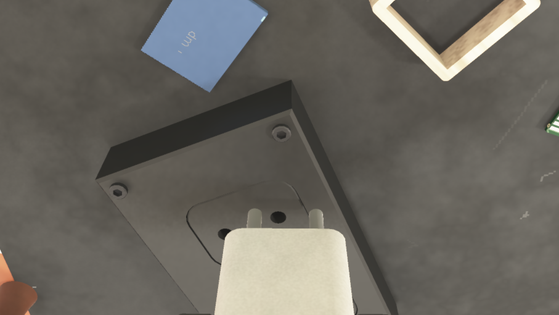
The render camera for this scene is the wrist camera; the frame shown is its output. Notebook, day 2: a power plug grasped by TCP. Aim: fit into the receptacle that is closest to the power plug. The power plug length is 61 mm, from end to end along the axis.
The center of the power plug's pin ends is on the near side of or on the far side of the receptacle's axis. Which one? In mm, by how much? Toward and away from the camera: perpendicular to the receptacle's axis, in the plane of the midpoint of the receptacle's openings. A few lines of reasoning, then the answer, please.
Tip at x=285, y=212, receptacle at x=251, y=225
Gap along the axis ≈ 3.9 mm
Pushed straight in, it lands at x=285, y=204
Its miss has a component of 22.5 px to the near side
Scale that way ≈ 2.34 px/mm
Offset = 22.5 / 2.34 = 9.6 mm
Final answer: Near side, 9.6 mm
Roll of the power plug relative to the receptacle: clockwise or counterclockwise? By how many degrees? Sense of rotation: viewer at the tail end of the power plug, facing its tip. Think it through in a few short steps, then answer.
Across its tip, its midline runs from x=248, y=212 to x=322, y=213
Matched to the receptacle, that would run from x=251, y=223 to x=319, y=201
So it's rolled about 23° clockwise
Final answer: Clockwise, 23 degrees
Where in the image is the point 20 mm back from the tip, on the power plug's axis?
x=284, y=260
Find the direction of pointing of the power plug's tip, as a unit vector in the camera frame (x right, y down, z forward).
[-0.01, -0.55, 0.84]
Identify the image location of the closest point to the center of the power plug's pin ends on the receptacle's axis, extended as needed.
x=250, y=234
